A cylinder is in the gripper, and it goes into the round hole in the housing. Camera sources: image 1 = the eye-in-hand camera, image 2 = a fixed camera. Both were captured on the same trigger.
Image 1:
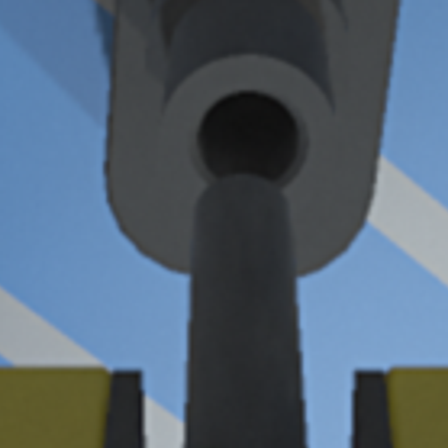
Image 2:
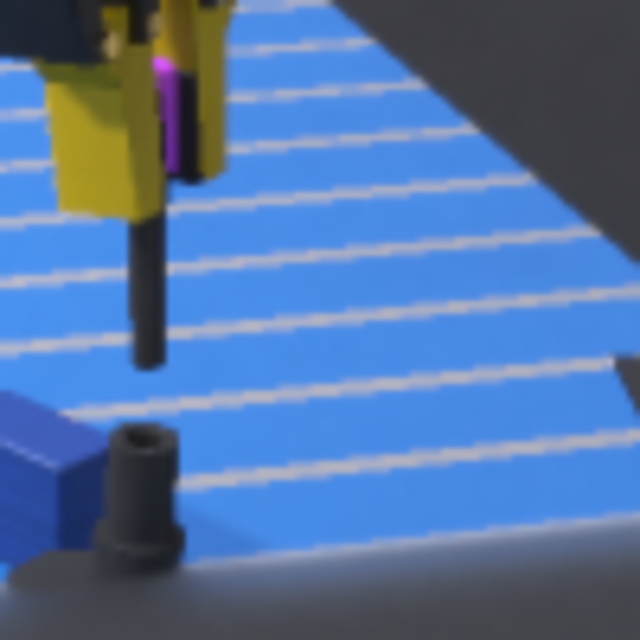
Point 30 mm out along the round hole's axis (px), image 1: (248,301)
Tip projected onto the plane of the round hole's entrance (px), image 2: (144,436)

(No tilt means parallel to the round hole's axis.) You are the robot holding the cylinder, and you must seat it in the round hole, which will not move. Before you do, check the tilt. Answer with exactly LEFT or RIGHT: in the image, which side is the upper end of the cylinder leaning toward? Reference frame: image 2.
LEFT

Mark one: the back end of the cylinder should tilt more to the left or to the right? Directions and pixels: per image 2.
right
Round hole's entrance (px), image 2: (144,437)
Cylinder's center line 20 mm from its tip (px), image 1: (244,355)
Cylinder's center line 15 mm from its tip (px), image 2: (147,292)
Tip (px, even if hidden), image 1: (242,217)
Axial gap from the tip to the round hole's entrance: 15 mm
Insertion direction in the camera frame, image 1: [0.00, -0.46, 0.89]
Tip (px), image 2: (148,364)
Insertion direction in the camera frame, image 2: [-0.02, 0.93, 0.37]
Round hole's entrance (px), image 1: (248,142)

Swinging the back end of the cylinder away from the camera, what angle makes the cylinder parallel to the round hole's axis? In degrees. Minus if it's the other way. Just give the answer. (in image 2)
-1.2

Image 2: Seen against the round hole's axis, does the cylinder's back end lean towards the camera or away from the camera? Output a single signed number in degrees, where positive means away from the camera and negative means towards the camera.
1.2
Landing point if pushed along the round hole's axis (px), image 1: (242,144)

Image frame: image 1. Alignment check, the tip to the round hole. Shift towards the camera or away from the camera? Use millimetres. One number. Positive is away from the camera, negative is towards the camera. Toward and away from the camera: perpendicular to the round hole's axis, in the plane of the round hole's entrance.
0
